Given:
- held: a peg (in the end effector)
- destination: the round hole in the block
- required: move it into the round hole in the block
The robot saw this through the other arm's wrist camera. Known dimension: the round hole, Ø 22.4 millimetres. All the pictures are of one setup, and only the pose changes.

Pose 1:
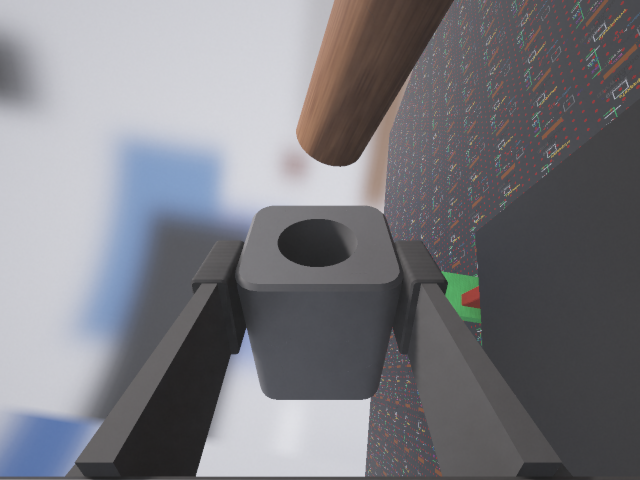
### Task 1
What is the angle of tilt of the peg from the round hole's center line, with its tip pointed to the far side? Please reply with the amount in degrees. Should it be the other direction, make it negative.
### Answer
26

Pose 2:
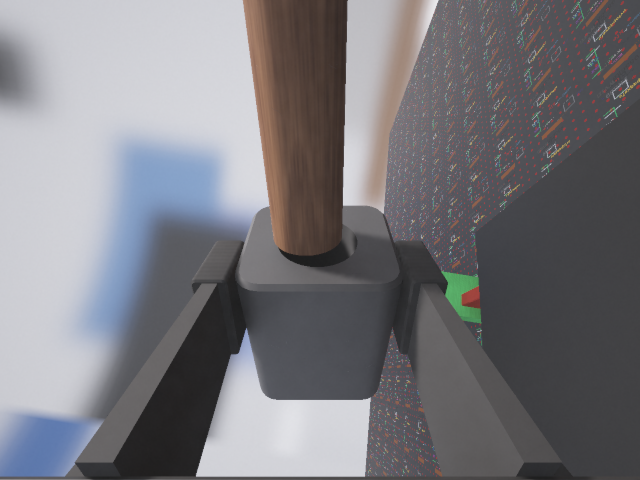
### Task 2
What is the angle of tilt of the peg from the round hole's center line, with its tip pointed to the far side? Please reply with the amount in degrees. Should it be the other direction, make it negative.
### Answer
-2

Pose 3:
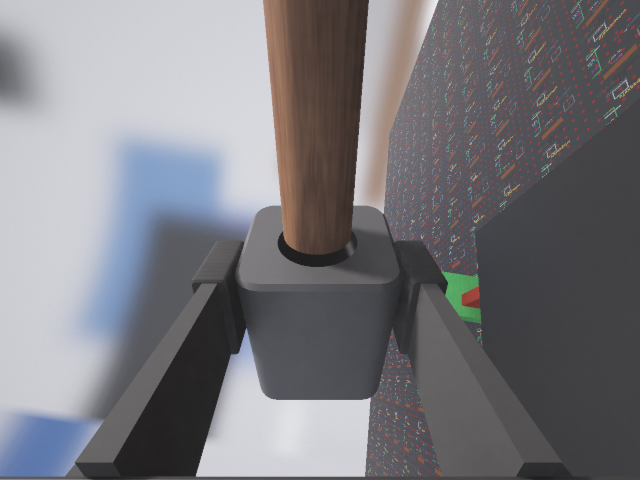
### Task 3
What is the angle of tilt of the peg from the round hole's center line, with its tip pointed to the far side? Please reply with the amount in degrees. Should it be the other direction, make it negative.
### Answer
0

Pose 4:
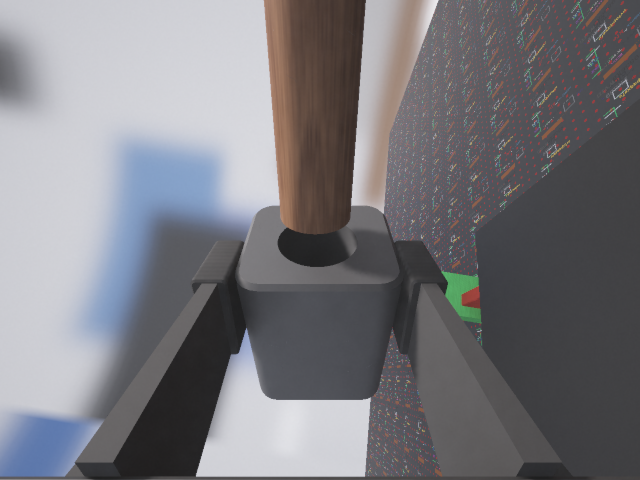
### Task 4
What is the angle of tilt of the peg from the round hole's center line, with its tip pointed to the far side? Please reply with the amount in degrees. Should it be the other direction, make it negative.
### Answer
-2
